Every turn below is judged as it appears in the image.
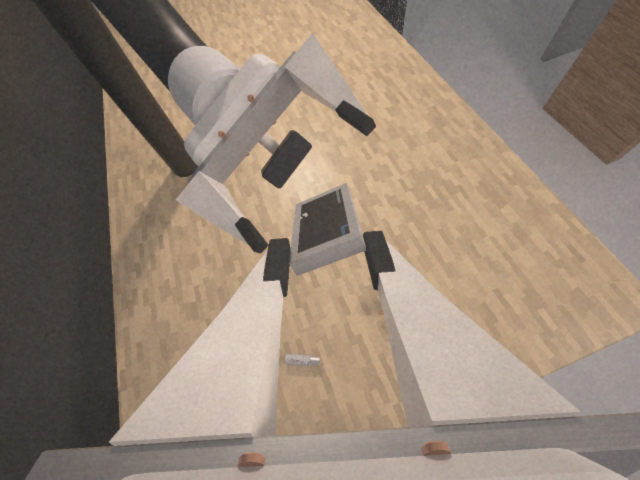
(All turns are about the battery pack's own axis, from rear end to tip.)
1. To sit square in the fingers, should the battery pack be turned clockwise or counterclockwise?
clockwise
